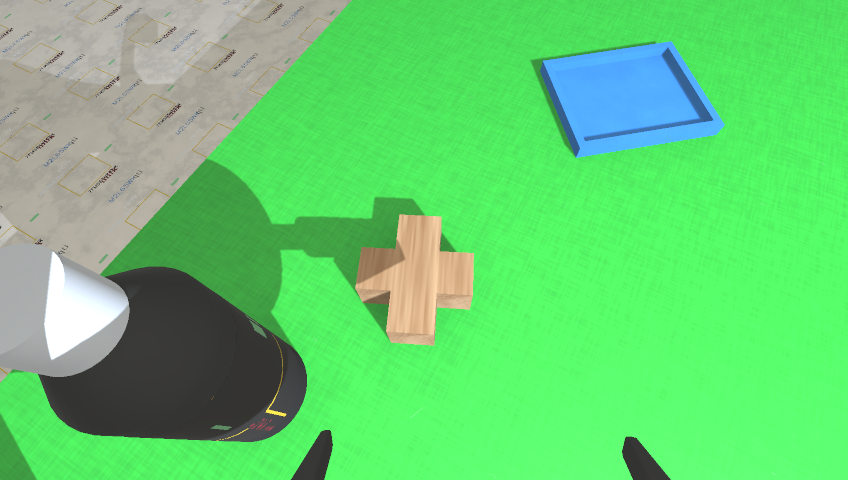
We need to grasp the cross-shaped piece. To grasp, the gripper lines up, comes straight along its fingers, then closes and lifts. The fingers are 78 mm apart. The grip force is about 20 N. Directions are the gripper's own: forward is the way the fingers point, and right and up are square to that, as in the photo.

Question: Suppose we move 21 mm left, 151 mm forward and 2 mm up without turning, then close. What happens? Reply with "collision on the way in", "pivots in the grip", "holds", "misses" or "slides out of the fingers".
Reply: holds
